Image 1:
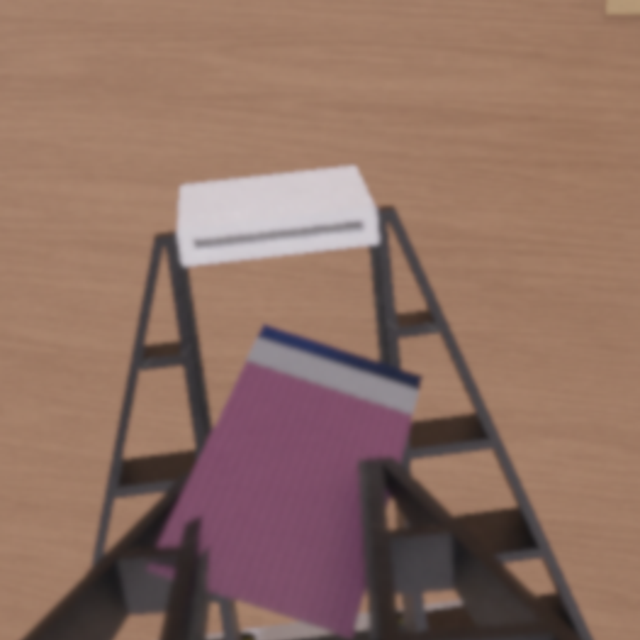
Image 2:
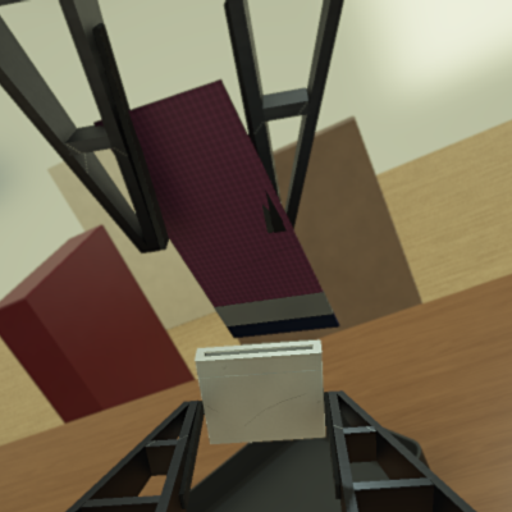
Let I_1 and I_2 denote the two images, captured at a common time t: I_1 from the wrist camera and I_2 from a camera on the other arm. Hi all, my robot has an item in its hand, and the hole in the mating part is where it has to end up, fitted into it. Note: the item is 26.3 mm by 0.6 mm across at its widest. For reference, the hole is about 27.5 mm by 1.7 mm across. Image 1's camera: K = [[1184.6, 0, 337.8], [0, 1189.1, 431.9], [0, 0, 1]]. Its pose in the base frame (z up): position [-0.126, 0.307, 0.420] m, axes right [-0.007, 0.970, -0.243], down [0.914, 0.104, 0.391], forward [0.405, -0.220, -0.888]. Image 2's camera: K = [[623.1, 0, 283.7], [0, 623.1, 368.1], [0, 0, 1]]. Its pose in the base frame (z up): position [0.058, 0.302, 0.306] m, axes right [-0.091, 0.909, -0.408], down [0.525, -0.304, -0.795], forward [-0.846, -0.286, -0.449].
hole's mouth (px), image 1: (279,236)
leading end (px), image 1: (342,350)
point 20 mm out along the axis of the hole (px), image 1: (287,276)
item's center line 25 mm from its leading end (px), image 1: (306,450)
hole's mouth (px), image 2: (258,350)
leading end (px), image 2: (284,332)
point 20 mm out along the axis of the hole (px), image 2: (250,278)
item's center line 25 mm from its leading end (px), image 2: (234,244)
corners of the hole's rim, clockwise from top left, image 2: (204,352), (312,345), (312,348), (204,356)
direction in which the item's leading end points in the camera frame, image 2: [0.39, 0.65, 0.65]
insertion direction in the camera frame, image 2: [0.08, 0.83, 0.55]
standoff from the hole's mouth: 13.7 mm
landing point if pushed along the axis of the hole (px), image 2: (289,383)
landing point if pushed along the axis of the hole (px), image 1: (334,320)

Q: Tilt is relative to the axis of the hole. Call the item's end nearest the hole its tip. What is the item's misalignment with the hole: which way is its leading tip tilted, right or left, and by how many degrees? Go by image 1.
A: Right, 20 degrees

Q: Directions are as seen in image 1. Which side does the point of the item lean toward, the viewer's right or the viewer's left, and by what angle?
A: The viewer's right, 20°

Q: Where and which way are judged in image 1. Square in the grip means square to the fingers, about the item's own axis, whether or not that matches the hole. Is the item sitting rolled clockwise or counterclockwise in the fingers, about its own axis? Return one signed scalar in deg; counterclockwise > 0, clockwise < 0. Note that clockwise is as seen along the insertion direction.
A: -18

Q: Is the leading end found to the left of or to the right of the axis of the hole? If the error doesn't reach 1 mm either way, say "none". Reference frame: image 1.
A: right

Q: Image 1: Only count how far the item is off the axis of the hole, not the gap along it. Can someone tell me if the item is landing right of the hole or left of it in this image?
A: It's landing right of it.

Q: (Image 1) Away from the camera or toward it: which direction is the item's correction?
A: Toward the camera.

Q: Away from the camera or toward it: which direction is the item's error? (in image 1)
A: Away from the camera.

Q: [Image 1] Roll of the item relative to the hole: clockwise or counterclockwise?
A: clockwise

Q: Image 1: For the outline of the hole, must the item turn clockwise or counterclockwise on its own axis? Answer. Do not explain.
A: counterclockwise

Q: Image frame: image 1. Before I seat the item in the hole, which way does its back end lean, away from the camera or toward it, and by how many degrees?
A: Away from the camera, by 9 degrees.

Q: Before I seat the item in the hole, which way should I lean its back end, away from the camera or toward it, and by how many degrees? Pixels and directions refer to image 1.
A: Toward the camera, by 9 degrees.

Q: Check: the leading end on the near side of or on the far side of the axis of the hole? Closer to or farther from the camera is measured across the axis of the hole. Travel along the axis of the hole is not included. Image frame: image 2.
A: near side
